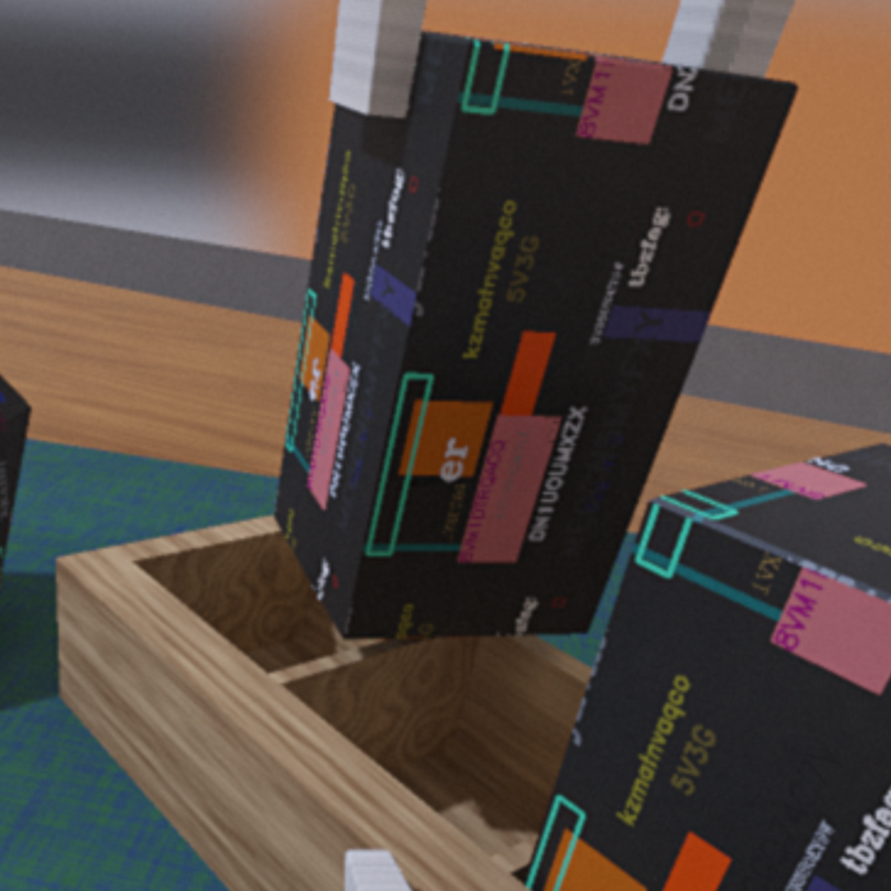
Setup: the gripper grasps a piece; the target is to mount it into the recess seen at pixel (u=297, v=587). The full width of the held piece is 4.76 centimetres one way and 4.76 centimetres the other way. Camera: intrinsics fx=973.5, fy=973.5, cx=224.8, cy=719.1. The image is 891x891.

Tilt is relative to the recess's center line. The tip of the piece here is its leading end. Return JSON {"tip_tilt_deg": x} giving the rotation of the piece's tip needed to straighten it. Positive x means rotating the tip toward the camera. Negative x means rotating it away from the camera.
{"tip_tilt_deg": 2}

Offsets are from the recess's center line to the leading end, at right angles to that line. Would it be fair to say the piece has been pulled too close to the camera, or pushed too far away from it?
pulled

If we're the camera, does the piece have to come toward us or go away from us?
away from us

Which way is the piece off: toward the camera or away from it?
Toward the camera, 3 mm.

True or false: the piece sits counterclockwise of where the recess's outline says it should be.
False.

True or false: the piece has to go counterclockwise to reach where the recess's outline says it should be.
True.

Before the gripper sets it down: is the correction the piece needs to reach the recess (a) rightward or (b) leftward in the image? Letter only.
b

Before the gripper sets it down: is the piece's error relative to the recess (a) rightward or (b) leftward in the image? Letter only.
a

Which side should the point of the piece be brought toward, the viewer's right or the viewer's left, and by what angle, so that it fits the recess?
The viewer's right, 3°

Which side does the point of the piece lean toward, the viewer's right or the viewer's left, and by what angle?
The viewer's left, 3°
